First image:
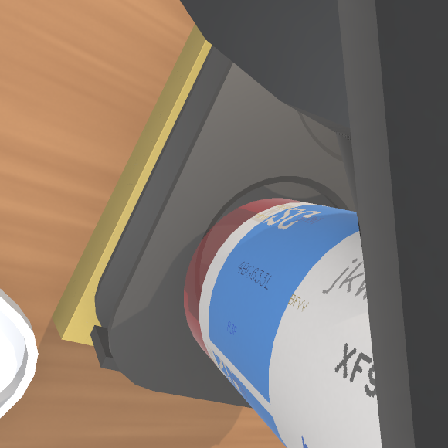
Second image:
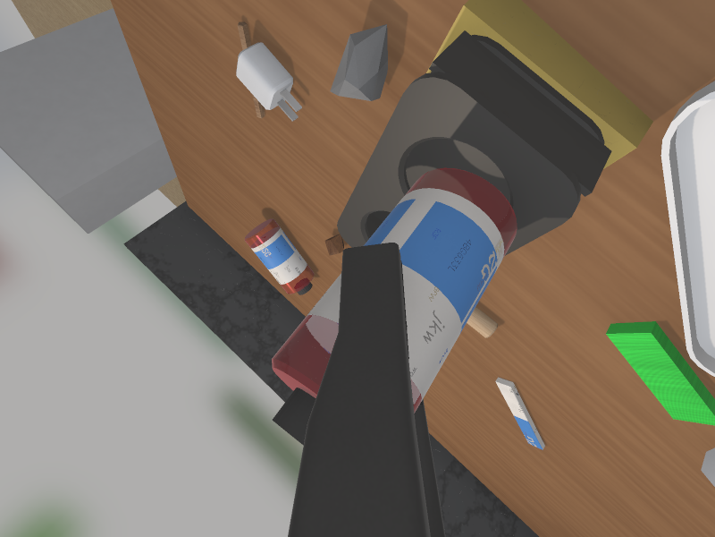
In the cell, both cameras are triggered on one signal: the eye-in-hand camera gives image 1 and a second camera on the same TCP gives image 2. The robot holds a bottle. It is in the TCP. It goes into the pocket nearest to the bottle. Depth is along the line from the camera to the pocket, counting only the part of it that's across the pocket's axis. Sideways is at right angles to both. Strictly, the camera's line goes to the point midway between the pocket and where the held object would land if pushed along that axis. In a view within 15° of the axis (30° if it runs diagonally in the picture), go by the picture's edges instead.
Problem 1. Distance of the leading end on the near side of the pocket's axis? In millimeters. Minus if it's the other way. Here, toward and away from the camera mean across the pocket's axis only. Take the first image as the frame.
8
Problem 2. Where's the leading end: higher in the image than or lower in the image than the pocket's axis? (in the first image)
lower
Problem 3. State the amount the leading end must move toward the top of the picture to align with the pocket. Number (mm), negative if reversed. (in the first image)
6
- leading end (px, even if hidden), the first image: (270, 283)
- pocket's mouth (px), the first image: (287, 268)
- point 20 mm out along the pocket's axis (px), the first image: (321, 283)
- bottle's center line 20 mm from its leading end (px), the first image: (305, 303)
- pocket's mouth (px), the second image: (451, 192)
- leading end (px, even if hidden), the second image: (462, 212)
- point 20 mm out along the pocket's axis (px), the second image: (430, 220)
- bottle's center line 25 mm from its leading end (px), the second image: (435, 251)
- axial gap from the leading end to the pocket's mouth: 9 mm
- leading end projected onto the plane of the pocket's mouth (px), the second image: (472, 198)
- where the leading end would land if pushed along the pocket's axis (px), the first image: (256, 275)
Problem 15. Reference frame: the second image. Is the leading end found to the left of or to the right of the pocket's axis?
right
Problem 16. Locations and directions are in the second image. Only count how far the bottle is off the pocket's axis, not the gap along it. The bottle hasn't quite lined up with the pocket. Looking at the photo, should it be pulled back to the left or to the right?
It should be pulled back to the left.
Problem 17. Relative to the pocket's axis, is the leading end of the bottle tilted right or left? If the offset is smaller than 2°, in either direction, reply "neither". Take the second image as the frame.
neither
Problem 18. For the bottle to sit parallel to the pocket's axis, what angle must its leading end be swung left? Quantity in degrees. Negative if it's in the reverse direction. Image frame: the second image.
0
